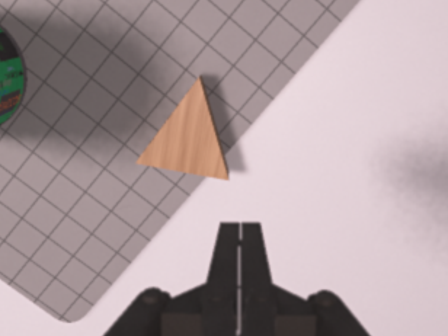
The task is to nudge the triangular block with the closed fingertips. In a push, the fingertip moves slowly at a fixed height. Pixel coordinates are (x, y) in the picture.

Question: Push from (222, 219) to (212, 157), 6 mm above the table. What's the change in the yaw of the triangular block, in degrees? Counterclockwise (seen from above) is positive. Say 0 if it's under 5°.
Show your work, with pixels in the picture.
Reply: In the picture, it goes mostly up.
The center of mass is at (189, 137).
The push's line passes right of the center of mass.
Pushing up, right of the center of mass, turns it counterclockwise.
Answer: 19
